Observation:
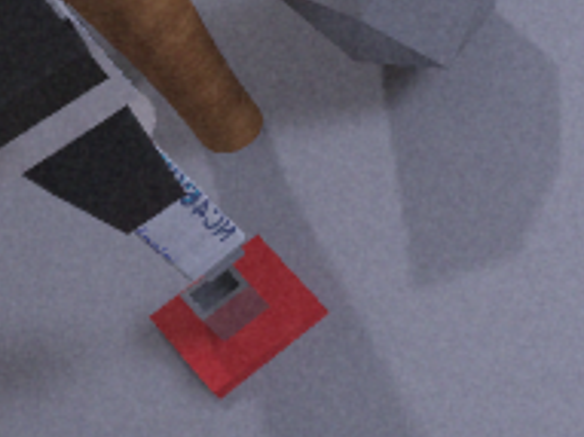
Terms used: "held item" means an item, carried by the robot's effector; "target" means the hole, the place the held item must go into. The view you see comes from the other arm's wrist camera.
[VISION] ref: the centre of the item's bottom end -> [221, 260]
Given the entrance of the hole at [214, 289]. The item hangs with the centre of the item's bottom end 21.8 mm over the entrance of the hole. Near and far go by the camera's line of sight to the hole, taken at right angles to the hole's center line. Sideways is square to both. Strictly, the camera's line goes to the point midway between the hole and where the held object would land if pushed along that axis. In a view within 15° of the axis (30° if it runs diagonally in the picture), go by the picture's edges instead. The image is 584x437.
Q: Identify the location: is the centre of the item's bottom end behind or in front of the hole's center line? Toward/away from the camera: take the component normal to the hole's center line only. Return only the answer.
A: In front
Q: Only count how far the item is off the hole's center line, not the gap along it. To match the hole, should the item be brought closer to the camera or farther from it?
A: Farther
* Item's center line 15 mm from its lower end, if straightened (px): [186, 223]
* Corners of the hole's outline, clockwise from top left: [188, 295], [225, 267], [241, 284], [204, 313]
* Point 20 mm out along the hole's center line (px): [170, 245]
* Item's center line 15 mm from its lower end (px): [178, 220]
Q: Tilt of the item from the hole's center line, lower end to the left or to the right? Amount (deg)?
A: Right, 2°
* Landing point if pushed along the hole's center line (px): [266, 308]
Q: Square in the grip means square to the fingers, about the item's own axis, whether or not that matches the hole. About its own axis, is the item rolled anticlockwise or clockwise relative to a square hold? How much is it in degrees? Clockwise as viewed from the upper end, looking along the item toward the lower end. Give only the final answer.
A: Anticlockwise, 4°
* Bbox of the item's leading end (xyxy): [197, 239, 245, 282]
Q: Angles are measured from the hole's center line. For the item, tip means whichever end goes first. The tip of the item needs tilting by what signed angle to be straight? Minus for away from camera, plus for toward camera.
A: -6°
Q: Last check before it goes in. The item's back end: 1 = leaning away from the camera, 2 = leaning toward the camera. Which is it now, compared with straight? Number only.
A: 1
